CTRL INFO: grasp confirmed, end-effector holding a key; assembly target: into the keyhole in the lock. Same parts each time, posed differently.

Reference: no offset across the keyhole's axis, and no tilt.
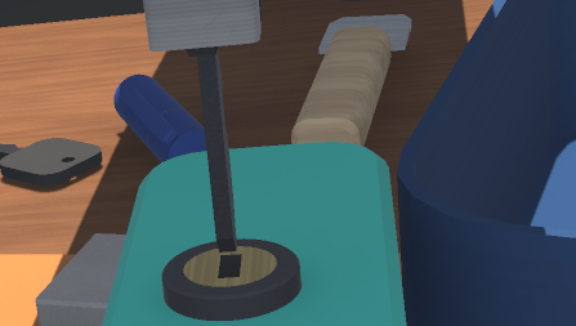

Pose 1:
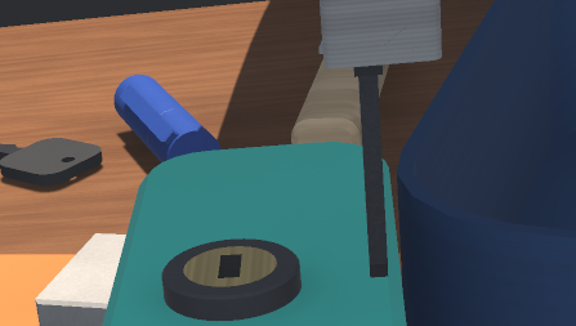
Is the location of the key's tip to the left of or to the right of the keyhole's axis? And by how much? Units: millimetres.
Right, 19.8 mm
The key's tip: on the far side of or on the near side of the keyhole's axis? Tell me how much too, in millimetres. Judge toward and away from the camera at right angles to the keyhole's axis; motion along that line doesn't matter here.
Near side, 6.5 mm
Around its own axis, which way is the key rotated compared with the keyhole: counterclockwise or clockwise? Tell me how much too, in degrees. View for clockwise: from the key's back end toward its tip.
0 degrees
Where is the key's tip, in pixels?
(378, 273)

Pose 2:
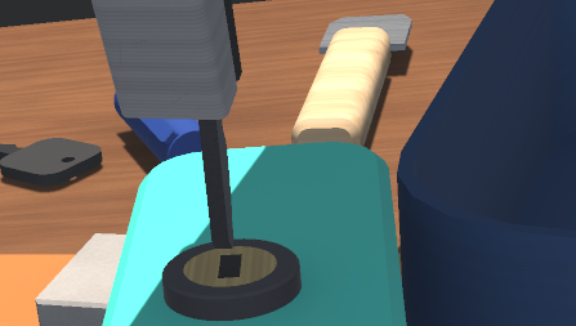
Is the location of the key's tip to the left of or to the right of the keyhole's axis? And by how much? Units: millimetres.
Left, 0.4 mm
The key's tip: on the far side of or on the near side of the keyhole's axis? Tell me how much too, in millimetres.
Far side, 1.6 mm
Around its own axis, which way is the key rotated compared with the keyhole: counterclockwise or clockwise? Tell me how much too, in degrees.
Clockwise, 4 degrees
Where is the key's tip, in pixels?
(224, 244)

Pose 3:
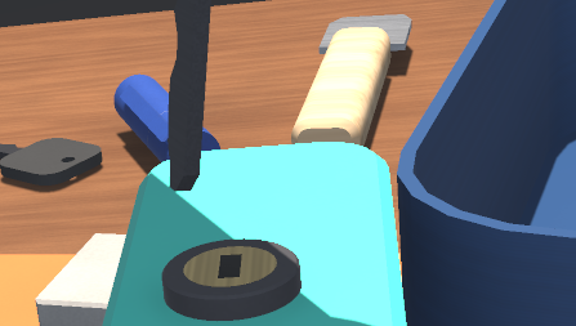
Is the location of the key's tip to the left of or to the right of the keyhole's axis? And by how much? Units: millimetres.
Left, 5.6 mm
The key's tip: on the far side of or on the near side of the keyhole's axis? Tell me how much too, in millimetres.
Far side, 1.9 mm
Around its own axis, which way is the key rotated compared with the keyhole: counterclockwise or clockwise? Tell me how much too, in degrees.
Counterclockwise, 27 degrees
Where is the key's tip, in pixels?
(180, 188)

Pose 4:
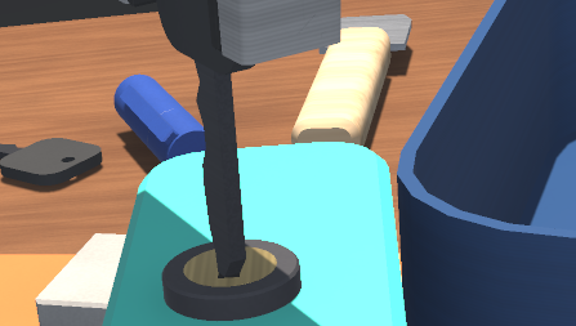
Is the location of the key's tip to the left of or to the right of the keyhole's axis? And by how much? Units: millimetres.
Left, 0.2 mm
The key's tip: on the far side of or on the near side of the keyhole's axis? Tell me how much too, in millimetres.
Near side, 4.5 mm
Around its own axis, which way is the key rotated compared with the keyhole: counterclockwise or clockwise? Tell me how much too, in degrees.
Counterclockwise, 29 degrees
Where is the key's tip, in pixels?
(229, 272)

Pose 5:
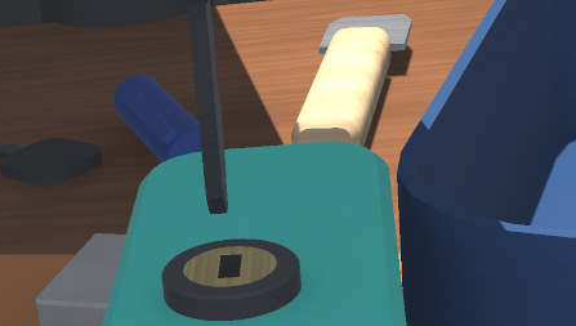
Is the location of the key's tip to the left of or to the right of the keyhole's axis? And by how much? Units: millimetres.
Left, 0.7 mm
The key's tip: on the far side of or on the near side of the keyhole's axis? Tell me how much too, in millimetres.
Far side, 1.1 mm
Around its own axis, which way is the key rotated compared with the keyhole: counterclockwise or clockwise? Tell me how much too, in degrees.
Clockwise, 2 degrees
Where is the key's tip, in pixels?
(219, 211)

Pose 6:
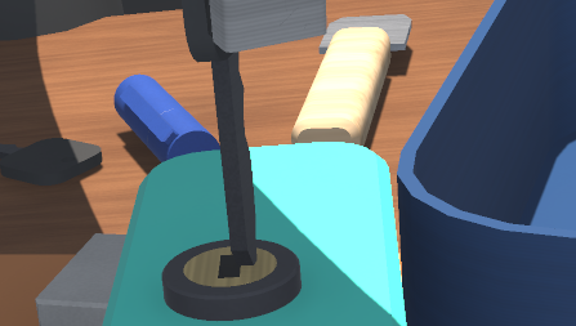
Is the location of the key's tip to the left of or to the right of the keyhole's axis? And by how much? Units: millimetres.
Right, 2.4 mm
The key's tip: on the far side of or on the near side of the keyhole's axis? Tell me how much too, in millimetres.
Near side, 0.1 mm
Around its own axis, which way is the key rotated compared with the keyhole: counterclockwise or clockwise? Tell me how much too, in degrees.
Clockwise, 11 degrees
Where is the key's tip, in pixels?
(247, 262)

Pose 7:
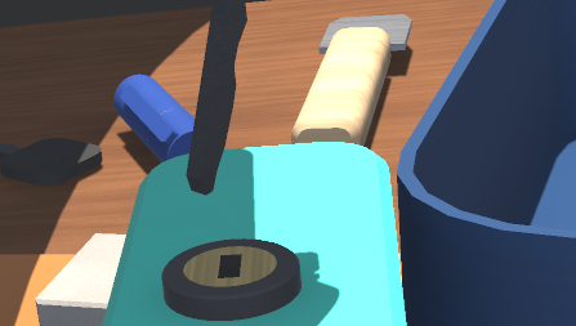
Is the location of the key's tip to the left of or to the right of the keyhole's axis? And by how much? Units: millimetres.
Left, 2.7 mm
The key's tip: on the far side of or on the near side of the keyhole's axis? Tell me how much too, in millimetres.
Far side, 2.2 mm
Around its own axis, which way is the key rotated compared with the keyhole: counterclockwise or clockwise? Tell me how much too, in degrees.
Clockwise, 24 degrees
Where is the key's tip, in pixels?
(202, 190)
